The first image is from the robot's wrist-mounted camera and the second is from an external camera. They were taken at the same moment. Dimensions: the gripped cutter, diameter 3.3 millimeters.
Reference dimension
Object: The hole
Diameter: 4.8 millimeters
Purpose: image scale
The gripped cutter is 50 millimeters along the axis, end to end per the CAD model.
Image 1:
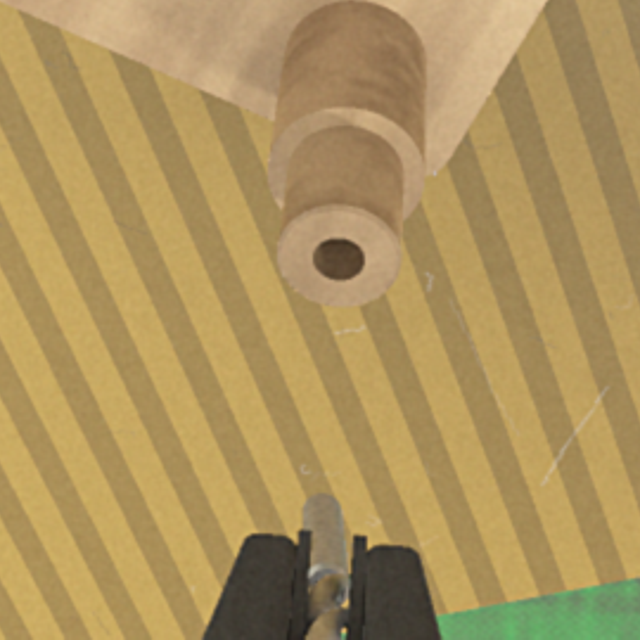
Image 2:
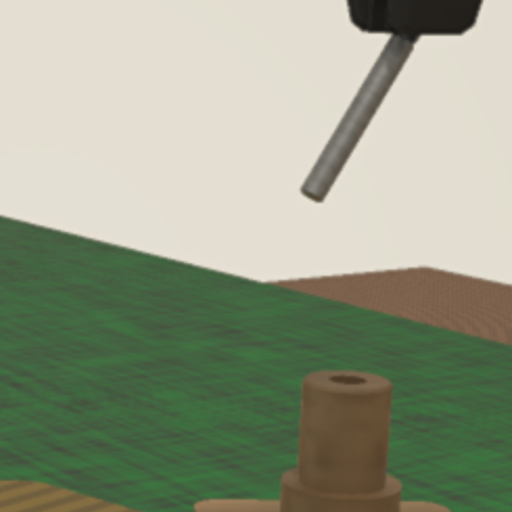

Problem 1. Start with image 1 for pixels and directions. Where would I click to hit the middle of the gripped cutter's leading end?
(322, 513)

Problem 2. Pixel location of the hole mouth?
(338, 259)

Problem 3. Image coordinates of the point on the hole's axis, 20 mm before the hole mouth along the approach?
(326, 409)

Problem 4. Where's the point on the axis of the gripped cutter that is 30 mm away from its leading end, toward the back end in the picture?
(328, 619)

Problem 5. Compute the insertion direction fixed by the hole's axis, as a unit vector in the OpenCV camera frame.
[0.08, -0.44, 0.90]

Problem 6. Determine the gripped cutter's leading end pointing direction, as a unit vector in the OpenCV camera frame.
[0.02, 0.10, 0.99]

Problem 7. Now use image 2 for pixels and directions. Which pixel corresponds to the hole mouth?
(347, 379)

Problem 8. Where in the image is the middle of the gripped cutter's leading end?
(310, 197)

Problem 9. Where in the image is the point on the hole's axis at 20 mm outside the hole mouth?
(357, 224)

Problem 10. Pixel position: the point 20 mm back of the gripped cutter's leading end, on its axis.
(393, 57)

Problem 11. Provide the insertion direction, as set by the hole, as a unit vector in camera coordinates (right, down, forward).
[-0.02, 0.98, 0.21]

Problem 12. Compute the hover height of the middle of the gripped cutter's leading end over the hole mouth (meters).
0.0237 m

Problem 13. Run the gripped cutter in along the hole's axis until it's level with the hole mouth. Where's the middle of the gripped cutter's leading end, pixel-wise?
(299, 385)

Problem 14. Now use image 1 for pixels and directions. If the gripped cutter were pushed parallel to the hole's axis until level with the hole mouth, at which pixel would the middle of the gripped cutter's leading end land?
(336, 325)

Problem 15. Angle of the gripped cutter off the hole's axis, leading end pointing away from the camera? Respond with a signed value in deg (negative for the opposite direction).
32

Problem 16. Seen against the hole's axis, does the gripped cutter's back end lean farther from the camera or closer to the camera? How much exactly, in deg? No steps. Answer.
closer, 32°

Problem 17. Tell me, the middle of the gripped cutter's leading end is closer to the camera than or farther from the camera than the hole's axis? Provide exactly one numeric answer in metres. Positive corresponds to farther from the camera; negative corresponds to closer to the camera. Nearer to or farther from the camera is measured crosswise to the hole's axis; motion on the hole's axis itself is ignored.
0.0074

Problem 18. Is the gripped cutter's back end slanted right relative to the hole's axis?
yes

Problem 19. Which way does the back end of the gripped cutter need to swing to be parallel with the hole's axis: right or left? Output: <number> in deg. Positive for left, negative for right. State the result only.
2
